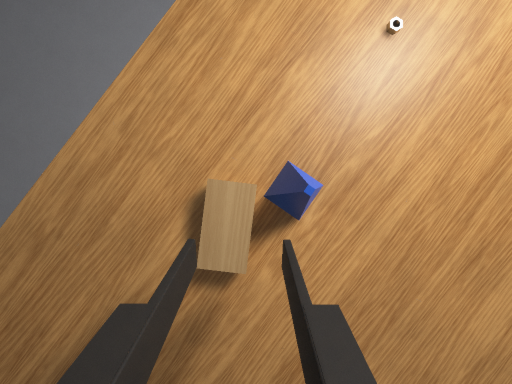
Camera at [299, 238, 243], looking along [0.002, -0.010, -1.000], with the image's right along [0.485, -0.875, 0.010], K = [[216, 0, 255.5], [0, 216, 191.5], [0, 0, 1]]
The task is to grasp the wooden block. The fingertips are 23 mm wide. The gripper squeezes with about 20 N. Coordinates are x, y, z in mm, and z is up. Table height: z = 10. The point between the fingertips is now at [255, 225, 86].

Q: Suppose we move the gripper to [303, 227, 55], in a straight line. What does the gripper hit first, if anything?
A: The pyramid
